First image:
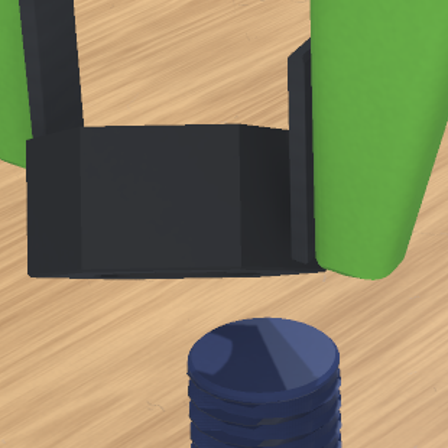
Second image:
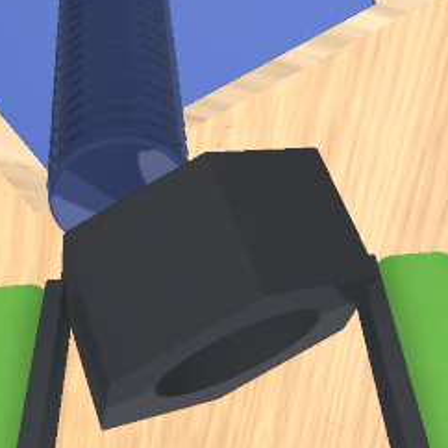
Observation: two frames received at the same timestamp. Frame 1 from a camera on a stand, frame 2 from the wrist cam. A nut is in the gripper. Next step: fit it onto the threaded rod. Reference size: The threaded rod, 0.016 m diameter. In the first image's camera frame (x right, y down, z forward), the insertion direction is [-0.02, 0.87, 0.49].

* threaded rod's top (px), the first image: [263, 354]
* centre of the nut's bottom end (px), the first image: [178, 274]
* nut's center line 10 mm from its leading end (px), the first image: [176, 173]
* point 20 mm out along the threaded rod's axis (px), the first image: [258, 178]
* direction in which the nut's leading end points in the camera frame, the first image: [0.02, 1.00, -0.03]
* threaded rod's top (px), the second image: [120, 197]
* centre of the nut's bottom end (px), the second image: [187, 218]
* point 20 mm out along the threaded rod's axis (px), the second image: [124, 346]
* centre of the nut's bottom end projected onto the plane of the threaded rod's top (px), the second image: [180, 156]
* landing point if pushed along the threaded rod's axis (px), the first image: [182, 358]

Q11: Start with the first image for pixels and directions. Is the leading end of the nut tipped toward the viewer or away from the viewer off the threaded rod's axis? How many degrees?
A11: toward, 31°

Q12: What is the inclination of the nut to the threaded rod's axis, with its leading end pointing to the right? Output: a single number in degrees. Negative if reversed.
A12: -1

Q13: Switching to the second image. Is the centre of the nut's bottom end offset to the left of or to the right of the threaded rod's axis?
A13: right

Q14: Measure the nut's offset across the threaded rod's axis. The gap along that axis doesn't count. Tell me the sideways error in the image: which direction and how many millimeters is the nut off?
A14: Right, 6.7 mm

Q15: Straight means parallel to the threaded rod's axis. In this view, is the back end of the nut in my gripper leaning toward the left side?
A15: No

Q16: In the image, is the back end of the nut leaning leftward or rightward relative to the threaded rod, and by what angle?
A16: Rightward, 16°
